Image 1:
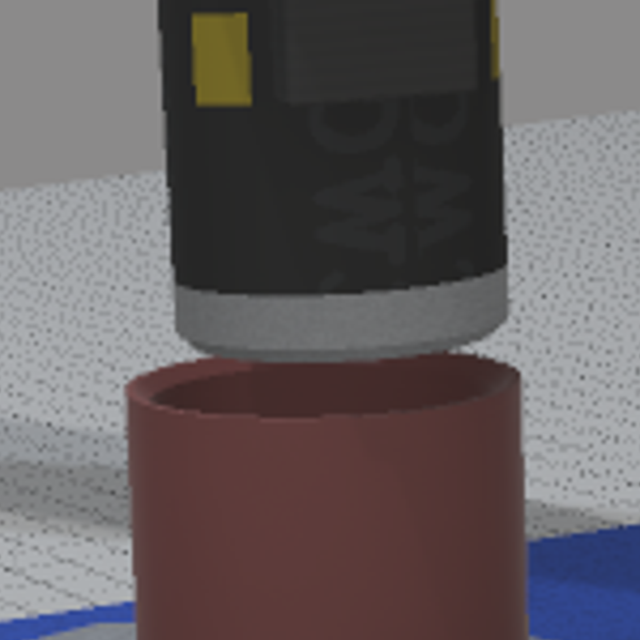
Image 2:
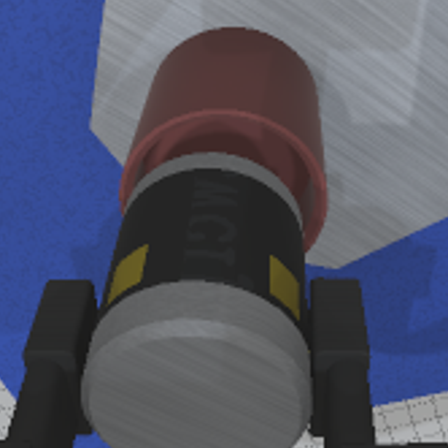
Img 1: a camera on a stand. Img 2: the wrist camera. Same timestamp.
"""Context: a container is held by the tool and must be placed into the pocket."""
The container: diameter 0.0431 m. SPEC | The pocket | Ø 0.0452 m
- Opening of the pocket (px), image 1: (320, 381)
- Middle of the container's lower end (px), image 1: (340, 336)
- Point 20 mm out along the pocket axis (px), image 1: (314, 233)
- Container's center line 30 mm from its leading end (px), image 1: (330, 112)
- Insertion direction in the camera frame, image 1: [0.08, 0.98, 0.17]
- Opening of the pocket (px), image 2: (222, 203)
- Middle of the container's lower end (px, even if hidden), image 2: (212, 226)
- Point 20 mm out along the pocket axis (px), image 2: (217, 252)
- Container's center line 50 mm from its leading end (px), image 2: (198, 375)
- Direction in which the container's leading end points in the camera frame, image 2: [0.00, -0.69, 0.72]
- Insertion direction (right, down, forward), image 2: [0.01, -0.70, 0.72]
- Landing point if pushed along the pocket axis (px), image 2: (214, 212)
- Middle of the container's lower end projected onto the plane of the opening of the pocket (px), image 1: (342, 382)
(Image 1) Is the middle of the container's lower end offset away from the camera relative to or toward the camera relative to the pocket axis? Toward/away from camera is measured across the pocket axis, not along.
Toward
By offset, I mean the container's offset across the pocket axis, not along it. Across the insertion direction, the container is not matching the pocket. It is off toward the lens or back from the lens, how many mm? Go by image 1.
Toward the lens, 1.5 mm.
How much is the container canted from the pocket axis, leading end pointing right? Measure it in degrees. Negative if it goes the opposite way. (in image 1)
1
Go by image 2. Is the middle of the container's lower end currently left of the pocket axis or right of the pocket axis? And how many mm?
Left, 1.8 mm
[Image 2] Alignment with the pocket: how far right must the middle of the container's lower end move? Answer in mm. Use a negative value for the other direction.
1.8
